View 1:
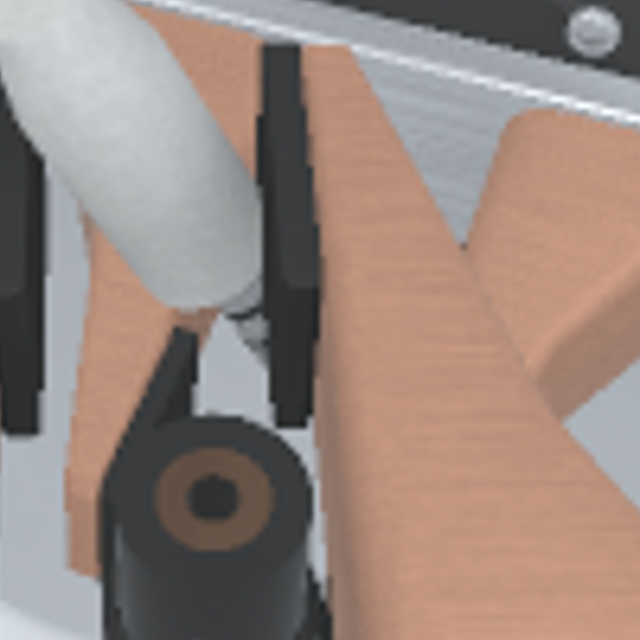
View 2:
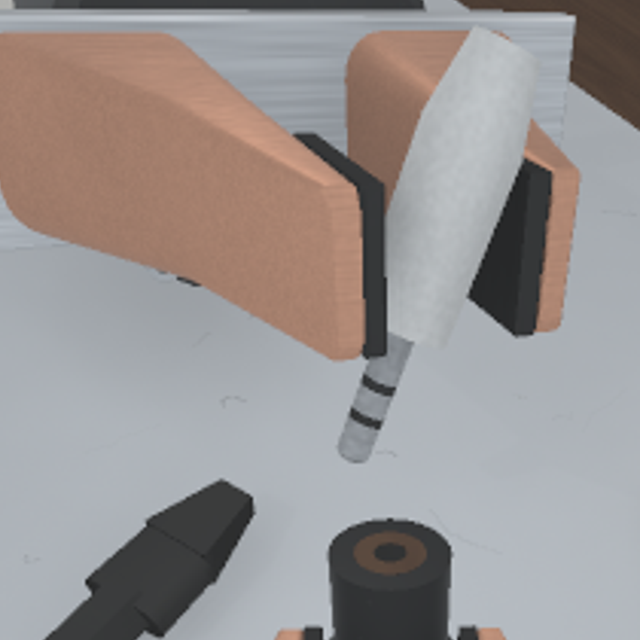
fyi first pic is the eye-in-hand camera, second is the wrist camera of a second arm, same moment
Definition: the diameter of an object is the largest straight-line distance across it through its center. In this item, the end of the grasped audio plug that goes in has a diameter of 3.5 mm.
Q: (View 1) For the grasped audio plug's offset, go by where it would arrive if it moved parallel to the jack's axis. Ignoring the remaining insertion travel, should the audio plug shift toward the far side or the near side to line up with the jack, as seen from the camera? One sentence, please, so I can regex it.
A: It should shift toward the near side.
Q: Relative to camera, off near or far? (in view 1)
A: Far
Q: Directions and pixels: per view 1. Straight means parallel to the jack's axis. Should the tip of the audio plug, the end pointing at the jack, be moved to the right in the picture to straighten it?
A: No
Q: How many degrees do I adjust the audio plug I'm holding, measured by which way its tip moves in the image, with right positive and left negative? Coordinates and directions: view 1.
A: -23.6°
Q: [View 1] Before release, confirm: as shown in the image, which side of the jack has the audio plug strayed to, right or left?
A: Right
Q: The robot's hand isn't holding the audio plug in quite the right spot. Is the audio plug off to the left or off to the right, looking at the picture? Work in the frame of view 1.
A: It's off to the right.
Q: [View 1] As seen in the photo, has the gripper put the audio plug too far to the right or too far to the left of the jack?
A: It has put it too far to the right.
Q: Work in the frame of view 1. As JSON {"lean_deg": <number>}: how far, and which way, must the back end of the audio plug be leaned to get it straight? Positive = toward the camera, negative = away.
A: {"lean_deg": -3.0}
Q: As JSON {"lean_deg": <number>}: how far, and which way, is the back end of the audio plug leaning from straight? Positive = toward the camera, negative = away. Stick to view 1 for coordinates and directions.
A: {"lean_deg": 3.0}
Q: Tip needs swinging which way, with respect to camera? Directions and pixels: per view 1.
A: Toward the camera.
